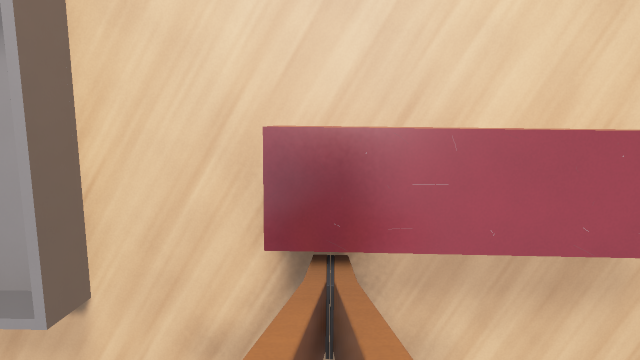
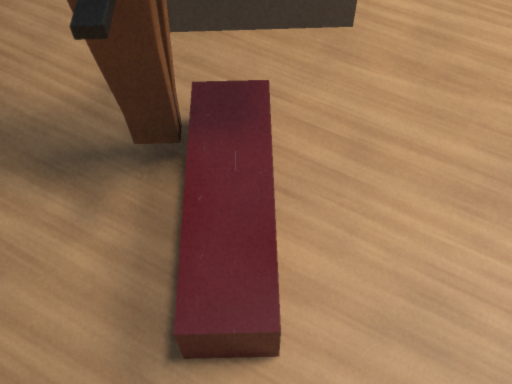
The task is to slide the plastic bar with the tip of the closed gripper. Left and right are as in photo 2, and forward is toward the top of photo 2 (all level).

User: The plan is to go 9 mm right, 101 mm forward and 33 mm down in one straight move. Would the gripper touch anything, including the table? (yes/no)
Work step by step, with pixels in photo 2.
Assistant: Path of the gripper's tip: (158, 134) to (195, 53)
Height above the table: 14 mm to -19 mm
After 46 mm, a finger hits the table at (196, 93).
Answer: yes
